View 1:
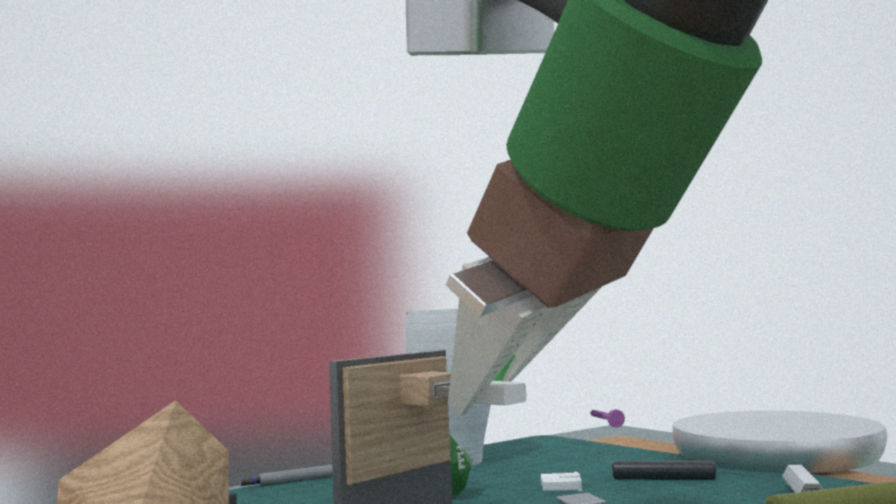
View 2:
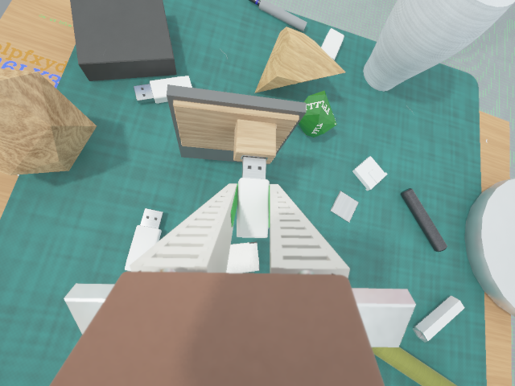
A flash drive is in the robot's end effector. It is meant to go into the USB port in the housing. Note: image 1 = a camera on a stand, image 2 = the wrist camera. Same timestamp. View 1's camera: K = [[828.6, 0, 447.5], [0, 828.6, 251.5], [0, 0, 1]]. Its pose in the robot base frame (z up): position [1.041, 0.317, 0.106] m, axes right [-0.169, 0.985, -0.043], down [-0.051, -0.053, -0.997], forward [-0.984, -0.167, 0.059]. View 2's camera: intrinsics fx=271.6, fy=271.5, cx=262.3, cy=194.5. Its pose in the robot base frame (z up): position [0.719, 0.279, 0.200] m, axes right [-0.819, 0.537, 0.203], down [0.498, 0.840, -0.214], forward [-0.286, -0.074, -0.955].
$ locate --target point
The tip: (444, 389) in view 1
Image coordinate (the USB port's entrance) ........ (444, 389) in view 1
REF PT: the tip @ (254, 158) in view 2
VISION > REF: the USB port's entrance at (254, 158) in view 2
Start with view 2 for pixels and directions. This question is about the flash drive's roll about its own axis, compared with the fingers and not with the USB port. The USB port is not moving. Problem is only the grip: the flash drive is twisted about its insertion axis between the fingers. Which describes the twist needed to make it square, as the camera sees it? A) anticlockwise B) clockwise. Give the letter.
A
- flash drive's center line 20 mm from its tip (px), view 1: (477, 391)
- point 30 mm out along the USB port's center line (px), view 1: (495, 392)
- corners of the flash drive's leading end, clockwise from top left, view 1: (435, 386), (453, 383), (454, 393), (435, 396)
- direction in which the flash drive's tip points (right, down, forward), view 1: [-0.72, 0.07, 0.69]
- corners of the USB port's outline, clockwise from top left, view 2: (242, 155), (266, 157), (264, 161), (241, 159)
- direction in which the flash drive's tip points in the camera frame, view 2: [0.02, -0.97, 0.22]
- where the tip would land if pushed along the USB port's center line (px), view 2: (254, 158)
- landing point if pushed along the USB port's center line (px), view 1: (444, 389)
